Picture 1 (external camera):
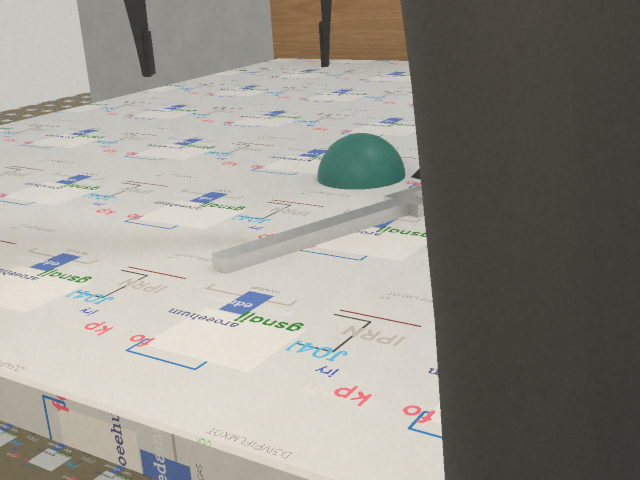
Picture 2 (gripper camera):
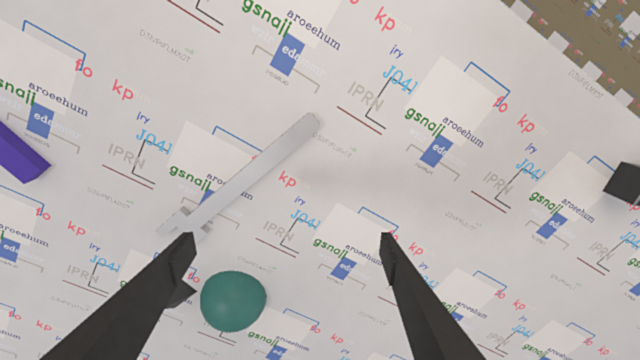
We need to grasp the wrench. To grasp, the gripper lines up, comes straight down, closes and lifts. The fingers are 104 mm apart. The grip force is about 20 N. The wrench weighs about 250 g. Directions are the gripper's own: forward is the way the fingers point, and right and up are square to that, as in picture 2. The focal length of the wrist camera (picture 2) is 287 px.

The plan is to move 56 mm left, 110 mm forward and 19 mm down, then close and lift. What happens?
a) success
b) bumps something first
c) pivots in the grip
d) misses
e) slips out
a
